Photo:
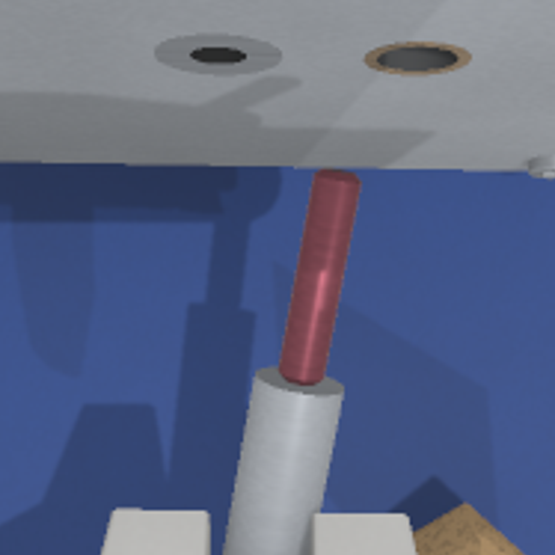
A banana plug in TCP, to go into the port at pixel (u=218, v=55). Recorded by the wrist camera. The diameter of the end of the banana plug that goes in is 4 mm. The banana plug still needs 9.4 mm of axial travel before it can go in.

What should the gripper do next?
Swing the banana plug's back end 9° to the right and 19° nearer to the camera, pivoting on its leading end. Shift the banana plug 1.00 cm to the left. Then guide it straight in.
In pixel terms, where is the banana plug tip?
x=339, y=170
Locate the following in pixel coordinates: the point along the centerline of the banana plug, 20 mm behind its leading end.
x=295, y=403
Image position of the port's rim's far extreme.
x=219, y=64
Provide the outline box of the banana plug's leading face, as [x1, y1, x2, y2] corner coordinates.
[322, 167, 355, 174]
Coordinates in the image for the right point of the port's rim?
x=246, y=55
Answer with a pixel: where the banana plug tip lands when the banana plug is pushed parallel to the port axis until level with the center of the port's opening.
x=340, y=58
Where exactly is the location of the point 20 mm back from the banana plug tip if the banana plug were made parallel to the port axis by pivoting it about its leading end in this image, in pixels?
x=336, y=417
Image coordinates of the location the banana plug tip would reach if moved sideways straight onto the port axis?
x=215, y=168
